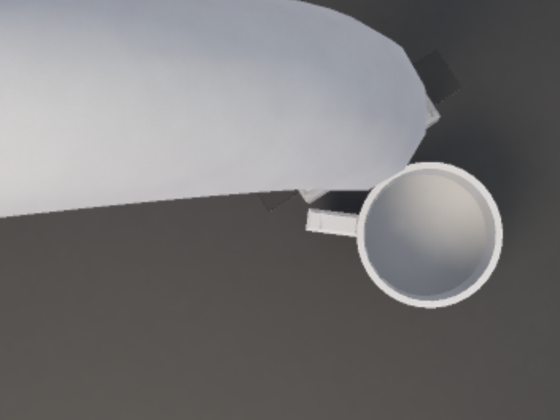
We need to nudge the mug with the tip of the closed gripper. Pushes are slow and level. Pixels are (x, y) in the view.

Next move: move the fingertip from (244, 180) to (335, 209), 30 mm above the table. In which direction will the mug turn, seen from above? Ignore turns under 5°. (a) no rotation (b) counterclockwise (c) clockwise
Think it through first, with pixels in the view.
In the view, it goes mostly right.
The center of mass is at (416, 233).
The push's line passes through the center of mass.
Pushing right, through the center of mass, slides it with almost no turn.
Answer: a
